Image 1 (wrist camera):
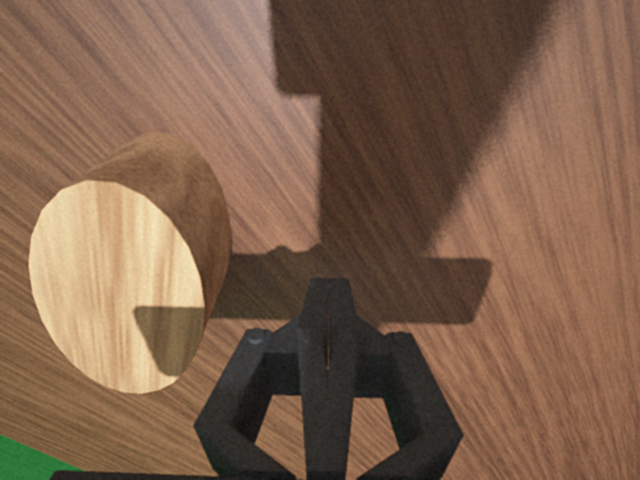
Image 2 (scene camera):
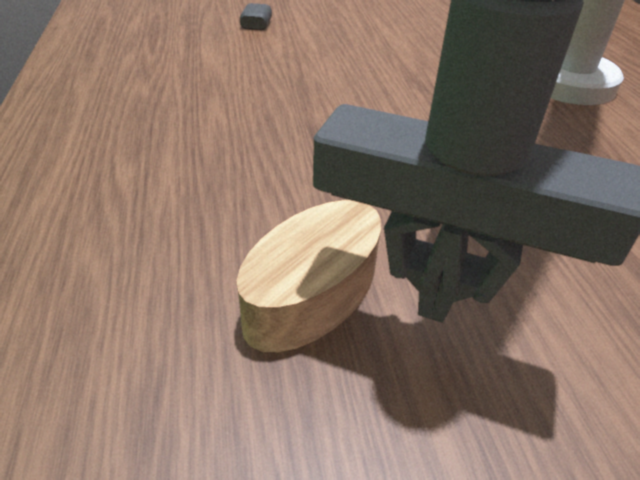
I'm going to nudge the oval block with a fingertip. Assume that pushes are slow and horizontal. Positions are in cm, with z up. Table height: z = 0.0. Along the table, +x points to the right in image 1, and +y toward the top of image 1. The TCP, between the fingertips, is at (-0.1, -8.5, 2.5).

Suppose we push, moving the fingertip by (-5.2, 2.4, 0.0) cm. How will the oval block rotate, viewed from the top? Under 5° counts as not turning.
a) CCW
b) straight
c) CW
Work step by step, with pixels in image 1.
The push goes from (329, 300) to (171, 246).
In image 1, it goes mostly left.
The center of mass is at (144, 277). Projected to the push's height, it's at (136, 289).
The push's line passes above the center of mass.
Pushing left, above the center of mass, turns it counterclockwise.
Answer: a
